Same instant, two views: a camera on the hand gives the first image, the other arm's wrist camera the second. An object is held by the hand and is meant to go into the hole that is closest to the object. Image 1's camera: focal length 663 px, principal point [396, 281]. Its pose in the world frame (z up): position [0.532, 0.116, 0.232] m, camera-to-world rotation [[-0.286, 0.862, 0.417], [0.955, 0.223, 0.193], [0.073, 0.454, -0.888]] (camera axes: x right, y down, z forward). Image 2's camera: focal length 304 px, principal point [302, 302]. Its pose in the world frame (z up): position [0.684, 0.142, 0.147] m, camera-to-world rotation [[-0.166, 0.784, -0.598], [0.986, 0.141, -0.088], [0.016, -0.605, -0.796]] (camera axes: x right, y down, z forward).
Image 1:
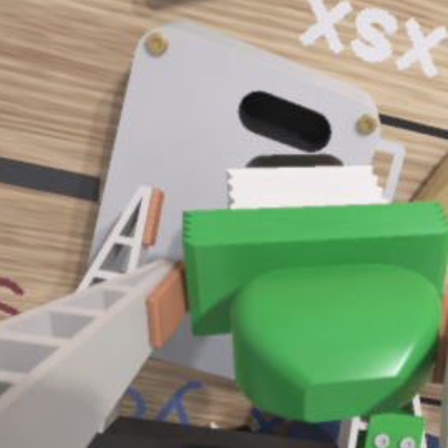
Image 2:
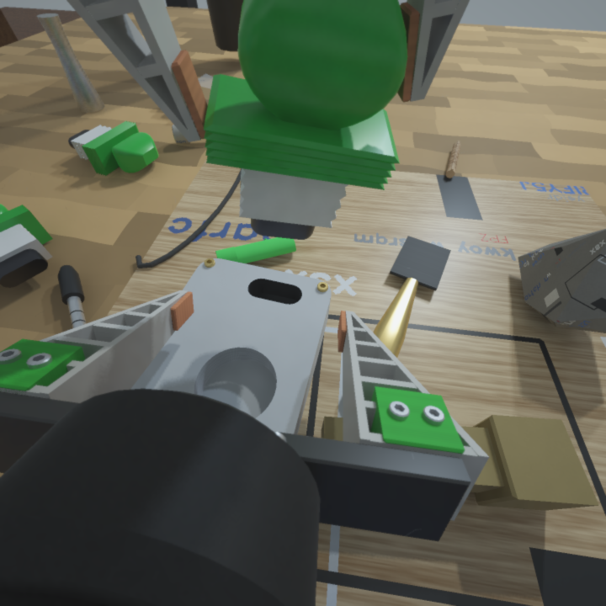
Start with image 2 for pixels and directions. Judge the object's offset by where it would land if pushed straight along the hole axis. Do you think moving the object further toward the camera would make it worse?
Yes
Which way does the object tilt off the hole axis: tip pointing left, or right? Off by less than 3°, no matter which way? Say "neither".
left
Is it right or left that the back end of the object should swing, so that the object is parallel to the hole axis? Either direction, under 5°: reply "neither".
left
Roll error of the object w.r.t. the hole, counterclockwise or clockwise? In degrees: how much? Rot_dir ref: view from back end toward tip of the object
17.9° counterclockwise
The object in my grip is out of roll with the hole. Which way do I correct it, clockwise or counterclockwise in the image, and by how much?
Clockwise, by 17.9°.
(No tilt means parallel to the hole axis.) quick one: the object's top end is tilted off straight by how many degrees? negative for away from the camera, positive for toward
+11.2°
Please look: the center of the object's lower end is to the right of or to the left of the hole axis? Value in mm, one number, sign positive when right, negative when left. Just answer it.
5.4
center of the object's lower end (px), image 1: [294, 170]
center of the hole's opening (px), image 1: [285, 122]
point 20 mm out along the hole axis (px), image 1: [280, 139]
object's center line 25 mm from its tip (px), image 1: [308, 223]
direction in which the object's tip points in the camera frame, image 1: [-0.24, -0.61, 0.76]
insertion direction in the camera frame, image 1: [-0.07, -0.45, 0.89]
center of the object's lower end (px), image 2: [282, 228]
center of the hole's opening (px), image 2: [274, 291]
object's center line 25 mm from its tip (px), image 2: [292, 181]
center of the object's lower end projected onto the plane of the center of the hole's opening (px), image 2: [285, 293]
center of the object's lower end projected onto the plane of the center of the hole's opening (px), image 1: [303, 129]
